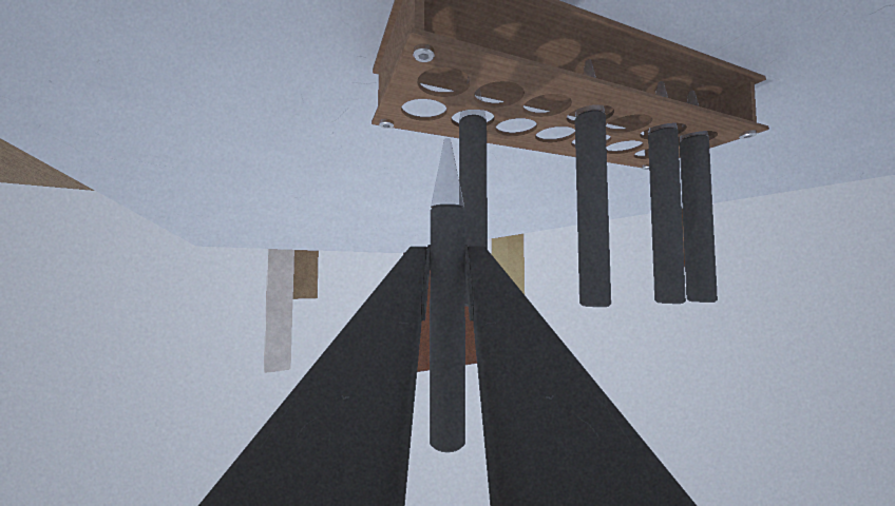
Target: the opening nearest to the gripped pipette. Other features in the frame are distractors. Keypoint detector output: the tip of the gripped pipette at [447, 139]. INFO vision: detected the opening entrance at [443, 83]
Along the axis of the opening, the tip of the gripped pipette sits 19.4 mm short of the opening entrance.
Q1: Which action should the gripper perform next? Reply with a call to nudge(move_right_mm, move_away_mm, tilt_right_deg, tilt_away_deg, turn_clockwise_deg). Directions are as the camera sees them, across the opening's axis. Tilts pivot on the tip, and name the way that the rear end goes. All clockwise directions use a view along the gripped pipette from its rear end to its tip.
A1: nudge(-1.2, -1.2, 0, 0, 0)
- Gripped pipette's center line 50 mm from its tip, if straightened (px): [447, 285]
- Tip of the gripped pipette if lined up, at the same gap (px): [443, 138]
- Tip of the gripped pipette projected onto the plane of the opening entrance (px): [447, 85]
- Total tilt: 0.2 deg
